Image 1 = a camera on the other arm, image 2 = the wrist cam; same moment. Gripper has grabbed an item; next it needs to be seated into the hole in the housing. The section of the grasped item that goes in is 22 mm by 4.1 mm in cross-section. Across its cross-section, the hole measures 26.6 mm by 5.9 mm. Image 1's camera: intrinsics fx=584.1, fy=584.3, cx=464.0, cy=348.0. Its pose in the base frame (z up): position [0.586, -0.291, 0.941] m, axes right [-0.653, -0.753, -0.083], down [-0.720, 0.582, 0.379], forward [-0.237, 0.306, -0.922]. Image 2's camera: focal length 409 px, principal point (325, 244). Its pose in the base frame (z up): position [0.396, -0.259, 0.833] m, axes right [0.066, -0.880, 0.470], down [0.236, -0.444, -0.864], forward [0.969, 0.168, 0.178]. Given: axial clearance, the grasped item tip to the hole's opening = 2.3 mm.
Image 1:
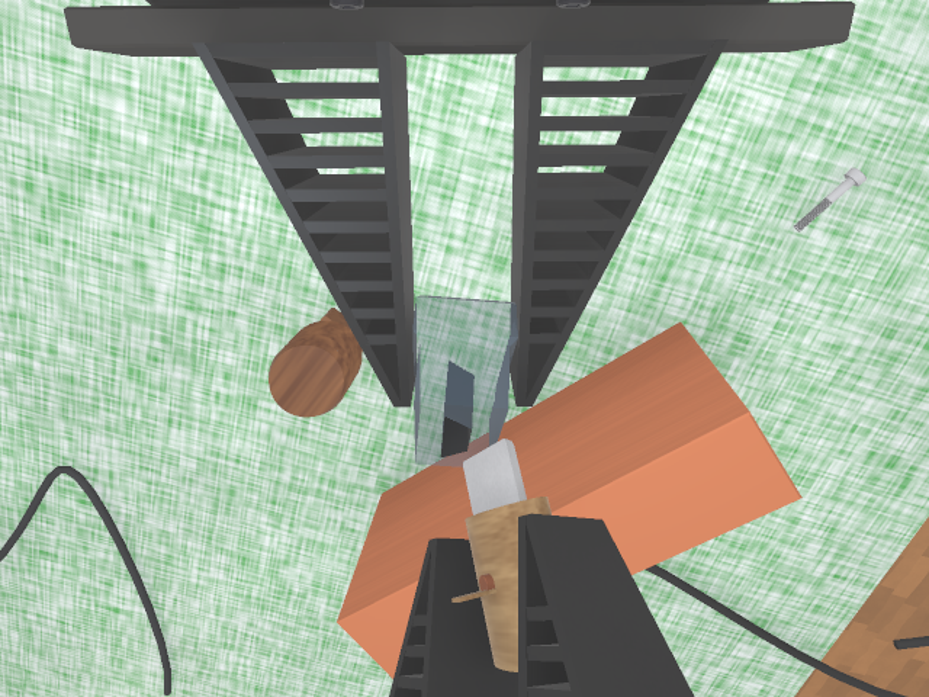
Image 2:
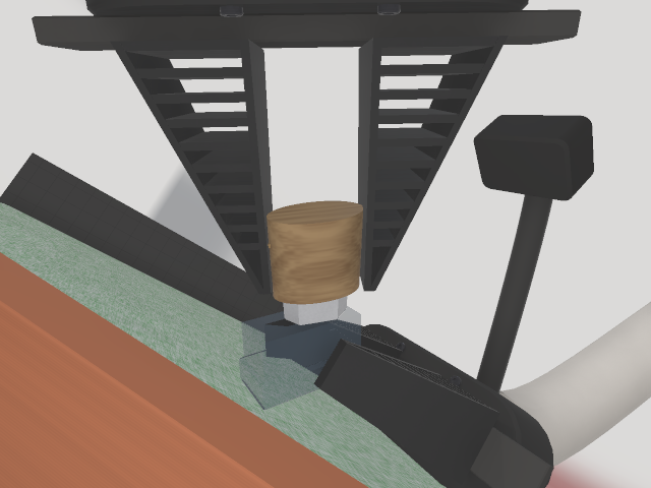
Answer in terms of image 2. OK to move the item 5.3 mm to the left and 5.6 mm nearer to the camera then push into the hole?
Not yet. That move goes the wrong way. Swing the item's back end 17.1° further from the camera, pivoting on its tip. Twist it 18.5° anticlockwise, as seen from its back end. Shift the item 5.3 mm to the left and 5.6 mm further from the camera. Then guide it straight in.
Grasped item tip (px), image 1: (490, 449)
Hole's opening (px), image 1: (456, 440)
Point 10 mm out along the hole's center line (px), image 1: (453, 485)
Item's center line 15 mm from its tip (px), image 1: (506, 521)
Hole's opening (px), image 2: (302, 318)
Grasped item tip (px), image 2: (317, 318)
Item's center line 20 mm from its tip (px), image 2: (316, 271)
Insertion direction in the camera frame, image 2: [0.02, 0.96, 0.27]
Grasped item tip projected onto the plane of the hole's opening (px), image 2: (317, 324)
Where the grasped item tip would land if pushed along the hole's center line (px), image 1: (490, 439)
